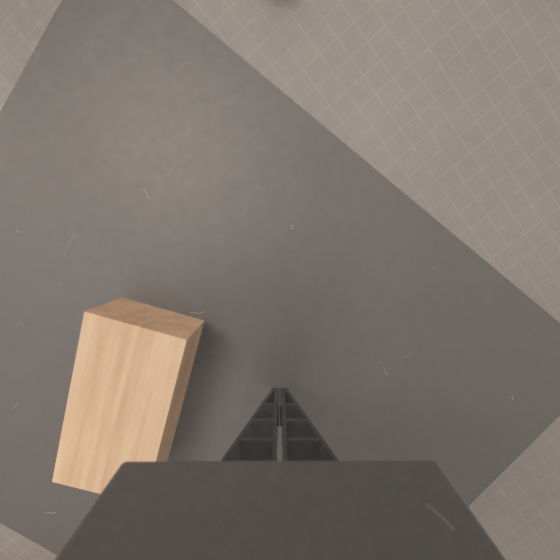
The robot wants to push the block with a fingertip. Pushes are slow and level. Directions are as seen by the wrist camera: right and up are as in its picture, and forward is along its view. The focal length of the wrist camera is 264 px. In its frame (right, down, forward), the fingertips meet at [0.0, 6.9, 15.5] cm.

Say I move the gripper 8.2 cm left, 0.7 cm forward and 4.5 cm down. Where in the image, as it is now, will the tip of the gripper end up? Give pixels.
[145, 466]

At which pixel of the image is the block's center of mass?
[132, 396]

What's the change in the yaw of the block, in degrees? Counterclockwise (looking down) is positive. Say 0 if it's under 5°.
-20

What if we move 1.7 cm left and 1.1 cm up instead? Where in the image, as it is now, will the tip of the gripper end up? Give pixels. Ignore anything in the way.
[250, 378]

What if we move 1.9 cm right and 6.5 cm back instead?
[336, 483]

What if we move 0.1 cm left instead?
[277, 397]

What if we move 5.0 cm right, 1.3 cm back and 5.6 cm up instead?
[371, 303]
